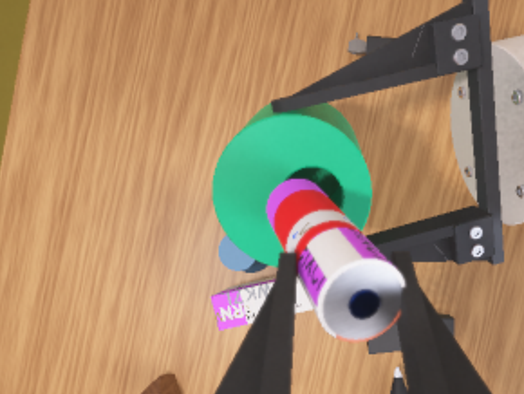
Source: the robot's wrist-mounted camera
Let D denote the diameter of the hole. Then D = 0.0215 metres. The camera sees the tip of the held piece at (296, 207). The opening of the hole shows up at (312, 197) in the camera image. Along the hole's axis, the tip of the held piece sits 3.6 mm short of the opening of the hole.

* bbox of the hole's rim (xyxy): [282, 167, 342, 225]
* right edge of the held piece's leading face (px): (325, 208)
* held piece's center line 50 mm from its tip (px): (337, 266)
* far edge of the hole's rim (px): (309, 225)
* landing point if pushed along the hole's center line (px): (296, 204)
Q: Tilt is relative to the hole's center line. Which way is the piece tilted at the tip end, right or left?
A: Left
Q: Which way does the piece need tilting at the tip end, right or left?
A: Right
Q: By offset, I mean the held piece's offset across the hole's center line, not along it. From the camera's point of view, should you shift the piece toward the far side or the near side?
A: The near side
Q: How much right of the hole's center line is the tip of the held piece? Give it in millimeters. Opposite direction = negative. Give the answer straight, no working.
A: -5.2
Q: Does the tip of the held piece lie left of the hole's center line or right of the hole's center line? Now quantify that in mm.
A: left, 5.2 mm
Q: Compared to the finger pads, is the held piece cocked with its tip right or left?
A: left
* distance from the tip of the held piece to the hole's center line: 6.2 mm
